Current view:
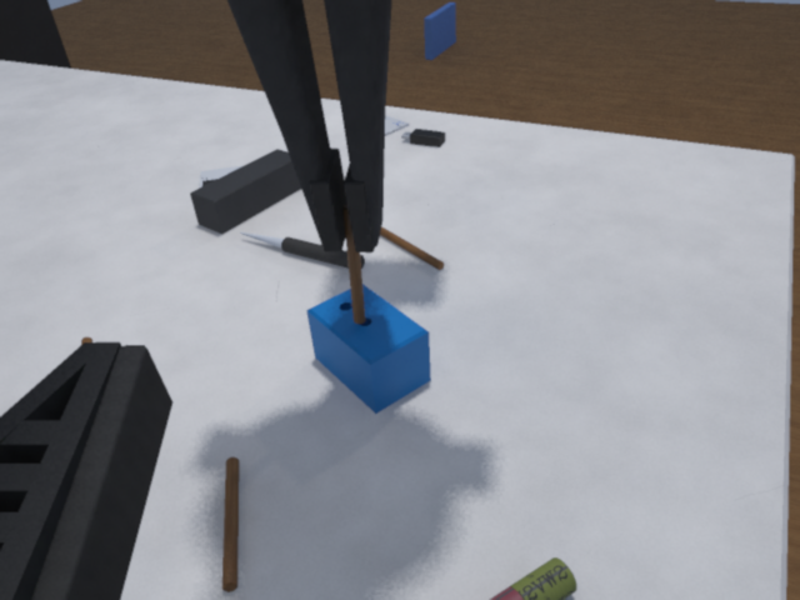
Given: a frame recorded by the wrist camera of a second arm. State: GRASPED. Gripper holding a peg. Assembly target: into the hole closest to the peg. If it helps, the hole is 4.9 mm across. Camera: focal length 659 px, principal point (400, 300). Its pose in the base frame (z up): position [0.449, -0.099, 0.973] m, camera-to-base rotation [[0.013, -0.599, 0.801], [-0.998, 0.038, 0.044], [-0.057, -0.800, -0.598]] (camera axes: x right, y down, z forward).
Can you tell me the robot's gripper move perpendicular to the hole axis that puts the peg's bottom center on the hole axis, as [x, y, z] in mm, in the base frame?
[1.1, -1.9, 0.0]
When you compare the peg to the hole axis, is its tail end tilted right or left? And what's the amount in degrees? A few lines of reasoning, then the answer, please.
Bottom at (359, 321)
30 mm back along its center line: (353, 253)
If it were straight, that would be at (351, 255)
The difference has a component of 2.1 px right
At about 2.82 px/mm, that's 2.1 / 2.82 = 0.7 mm
Its tail end leans asin(0.7 / 30) = 1° that way, so its bottom points left
Final answer: right, 1°
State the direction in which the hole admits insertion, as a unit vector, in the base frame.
[0.00, 0.00, -1.00]
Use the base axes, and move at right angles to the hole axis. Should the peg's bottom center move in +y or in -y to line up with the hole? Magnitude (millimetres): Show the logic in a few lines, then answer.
Move right ≈ 2.1 mm, along [0.13, -0.99, 0.00]
Move away from the camera ≈ 0.8 mm, along [0.99, 0.13, 0.00]
y: 2.1 × -0.99 + 0.8 × 0.13 = -2.0 mm
Final answer: -y, 2.0 mm
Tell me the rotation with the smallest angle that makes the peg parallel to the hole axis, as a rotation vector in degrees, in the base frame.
[-1, -2, 0]
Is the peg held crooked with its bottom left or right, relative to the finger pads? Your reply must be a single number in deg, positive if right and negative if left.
-1
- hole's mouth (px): (365, 321)
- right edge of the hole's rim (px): (371, 321)
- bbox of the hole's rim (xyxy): [358, 317, 371, 325]
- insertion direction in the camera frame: [0.06, 0.80, 0.60]
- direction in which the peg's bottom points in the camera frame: [0.04, 0.82, 0.57]
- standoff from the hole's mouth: 1.1 mm
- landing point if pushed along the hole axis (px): (359, 323)
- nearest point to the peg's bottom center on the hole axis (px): (364, 319)
